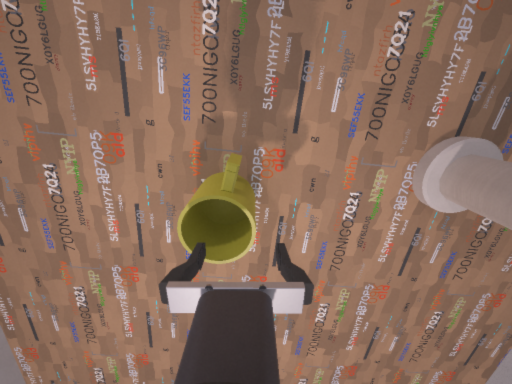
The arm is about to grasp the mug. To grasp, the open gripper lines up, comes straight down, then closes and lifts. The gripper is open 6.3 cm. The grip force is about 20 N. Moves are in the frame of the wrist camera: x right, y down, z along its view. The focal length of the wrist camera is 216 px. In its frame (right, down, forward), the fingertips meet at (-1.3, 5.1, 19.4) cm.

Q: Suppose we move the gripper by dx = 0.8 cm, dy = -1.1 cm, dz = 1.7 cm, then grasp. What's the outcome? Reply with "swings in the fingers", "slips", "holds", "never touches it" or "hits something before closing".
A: holds

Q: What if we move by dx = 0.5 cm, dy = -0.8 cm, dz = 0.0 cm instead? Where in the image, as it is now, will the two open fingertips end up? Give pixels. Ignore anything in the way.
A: (210, 239) and (281, 239)

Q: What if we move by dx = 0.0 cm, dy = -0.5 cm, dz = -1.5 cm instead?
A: (201, 247) and (277, 248)
